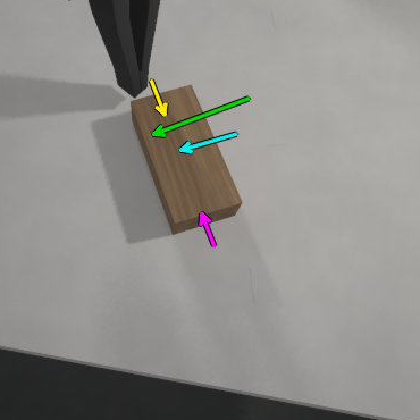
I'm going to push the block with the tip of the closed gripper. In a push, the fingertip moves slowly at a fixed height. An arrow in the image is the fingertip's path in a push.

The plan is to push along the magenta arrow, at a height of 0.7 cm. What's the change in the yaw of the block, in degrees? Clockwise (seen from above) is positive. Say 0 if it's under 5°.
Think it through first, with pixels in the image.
The push goes from (214, 245) to (201, 214).
In the image, it goes mostly up.
The center of mass is at (182, 157). Projected to the push's height, it's at (181, 162).
The push's line passes through the center of mass.
Pushing up, through the center of mass, slides it with almost no turn.
Answer: 0
